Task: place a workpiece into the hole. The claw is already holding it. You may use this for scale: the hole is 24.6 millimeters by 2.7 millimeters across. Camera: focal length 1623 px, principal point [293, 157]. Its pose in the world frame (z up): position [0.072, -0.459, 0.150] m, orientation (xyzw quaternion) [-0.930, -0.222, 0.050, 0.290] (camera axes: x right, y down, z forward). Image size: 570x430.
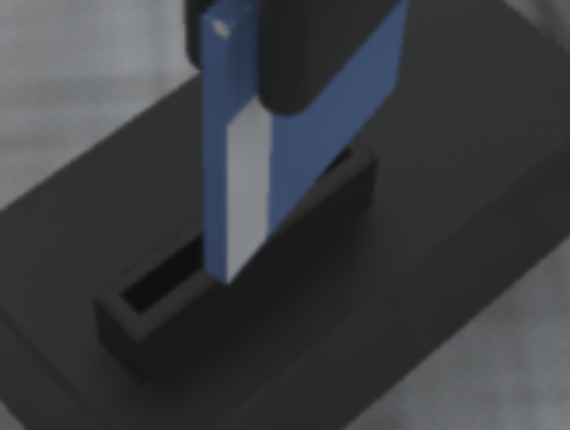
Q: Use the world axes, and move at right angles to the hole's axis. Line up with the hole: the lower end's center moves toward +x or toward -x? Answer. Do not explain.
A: -x

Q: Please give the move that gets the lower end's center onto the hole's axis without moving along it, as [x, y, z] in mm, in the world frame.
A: [-4.8, -2.0, 0.0]

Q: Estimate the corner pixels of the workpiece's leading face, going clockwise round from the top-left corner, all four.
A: [374, 76], [394, 88], [227, 286], [205, 272]

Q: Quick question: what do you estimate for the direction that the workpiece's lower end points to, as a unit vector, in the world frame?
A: [0.00, 0.00, -1.00]

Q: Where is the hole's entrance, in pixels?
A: [240, 221]

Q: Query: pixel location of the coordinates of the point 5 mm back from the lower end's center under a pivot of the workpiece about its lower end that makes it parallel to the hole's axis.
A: [306, 142]

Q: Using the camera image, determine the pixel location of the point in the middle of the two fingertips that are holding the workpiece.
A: [306, 26]

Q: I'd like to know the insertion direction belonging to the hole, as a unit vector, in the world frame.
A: [0.00, 0.00, -1.00]

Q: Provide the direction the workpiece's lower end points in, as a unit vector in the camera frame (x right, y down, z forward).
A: [-0.04, 0.56, 0.83]

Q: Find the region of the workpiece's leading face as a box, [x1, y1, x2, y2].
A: [205, 76, 394, 286]

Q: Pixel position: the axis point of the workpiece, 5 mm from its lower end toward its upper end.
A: [306, 142]

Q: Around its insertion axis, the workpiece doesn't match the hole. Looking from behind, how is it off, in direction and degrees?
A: Counter-clockwise by 12°

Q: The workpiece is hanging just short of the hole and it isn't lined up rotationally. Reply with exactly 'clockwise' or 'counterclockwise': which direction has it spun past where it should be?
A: counterclockwise

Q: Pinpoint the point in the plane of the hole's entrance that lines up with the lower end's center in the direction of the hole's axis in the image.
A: [300, 226]

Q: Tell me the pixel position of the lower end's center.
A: [304, 176]
